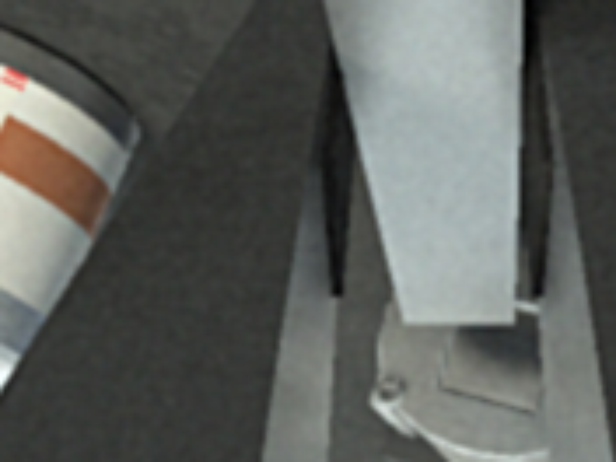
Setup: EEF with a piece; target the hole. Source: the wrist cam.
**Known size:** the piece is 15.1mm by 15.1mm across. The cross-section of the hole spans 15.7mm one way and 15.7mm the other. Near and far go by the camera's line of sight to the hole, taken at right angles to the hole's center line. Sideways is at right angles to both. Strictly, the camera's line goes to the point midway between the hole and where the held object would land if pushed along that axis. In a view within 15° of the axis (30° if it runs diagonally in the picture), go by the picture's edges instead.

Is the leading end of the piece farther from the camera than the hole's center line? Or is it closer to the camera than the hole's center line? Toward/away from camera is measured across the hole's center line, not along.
Farther
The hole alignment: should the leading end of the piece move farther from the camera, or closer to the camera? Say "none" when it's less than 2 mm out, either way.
Closer
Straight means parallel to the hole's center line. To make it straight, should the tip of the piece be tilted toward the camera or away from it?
The tip should be tilted 5° toward the camera.
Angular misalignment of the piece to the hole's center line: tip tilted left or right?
Left
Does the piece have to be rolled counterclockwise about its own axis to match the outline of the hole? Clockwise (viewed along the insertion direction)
No
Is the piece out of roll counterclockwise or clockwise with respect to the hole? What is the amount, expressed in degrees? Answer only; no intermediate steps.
Counterclockwise, 18°
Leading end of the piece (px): [459, 272]
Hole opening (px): [499, 350]
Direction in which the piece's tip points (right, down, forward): [0.05, 0.56, 0.83]
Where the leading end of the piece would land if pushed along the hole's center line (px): [484, 317]
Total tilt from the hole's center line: 9°
